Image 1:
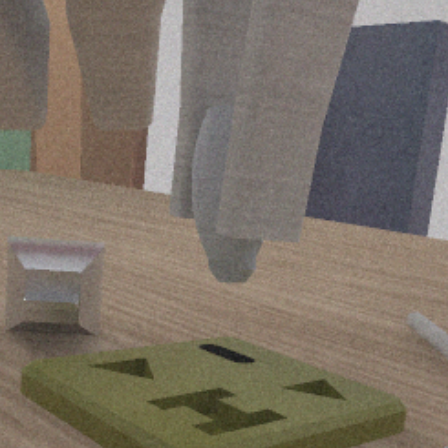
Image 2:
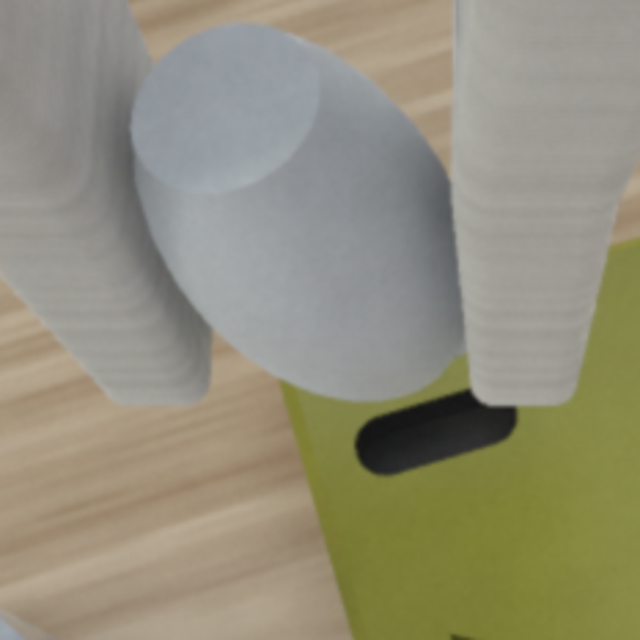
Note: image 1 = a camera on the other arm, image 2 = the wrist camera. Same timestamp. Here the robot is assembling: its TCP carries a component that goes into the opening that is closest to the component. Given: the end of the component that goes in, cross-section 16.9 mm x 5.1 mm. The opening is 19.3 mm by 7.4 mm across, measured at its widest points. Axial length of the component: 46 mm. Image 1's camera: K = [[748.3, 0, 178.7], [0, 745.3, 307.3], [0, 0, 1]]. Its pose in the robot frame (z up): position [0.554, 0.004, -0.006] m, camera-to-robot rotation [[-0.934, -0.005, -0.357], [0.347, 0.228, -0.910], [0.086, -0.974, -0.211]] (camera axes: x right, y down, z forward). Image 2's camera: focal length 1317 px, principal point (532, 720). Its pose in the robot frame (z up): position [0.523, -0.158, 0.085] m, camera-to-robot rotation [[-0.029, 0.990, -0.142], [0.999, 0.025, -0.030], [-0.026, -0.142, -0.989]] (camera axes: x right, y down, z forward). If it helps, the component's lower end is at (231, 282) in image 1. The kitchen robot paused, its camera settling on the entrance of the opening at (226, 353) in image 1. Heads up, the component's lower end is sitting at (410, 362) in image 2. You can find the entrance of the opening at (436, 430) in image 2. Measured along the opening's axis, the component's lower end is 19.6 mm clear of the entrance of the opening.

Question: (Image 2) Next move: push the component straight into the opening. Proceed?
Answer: No. Swing the component's tail end 9.0 deg right, pivoting on its leading end. Twist it 3.2 deg counterclockwise, as seen from its tail end. Then slide it straight in.
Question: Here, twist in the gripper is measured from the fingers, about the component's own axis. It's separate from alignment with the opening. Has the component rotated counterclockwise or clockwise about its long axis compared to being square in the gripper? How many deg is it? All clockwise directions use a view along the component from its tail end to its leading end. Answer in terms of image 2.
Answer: 13.8 deg counterclockwise
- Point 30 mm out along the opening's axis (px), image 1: (237, 244)
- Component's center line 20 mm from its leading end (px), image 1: (231, 207)
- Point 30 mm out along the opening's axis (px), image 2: (404, 313)
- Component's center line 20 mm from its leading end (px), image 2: (346, 275)
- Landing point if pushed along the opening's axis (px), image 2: (430, 432)
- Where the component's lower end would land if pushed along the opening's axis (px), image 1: (224, 352)
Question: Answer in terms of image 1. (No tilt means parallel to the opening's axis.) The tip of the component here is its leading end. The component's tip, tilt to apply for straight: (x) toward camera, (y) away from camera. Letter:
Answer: y
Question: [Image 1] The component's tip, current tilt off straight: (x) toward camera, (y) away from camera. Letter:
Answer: x
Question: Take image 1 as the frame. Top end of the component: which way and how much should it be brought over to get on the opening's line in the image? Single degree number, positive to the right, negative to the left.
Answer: 5.9°
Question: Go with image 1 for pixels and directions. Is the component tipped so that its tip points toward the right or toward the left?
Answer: Its tip points toward the right.
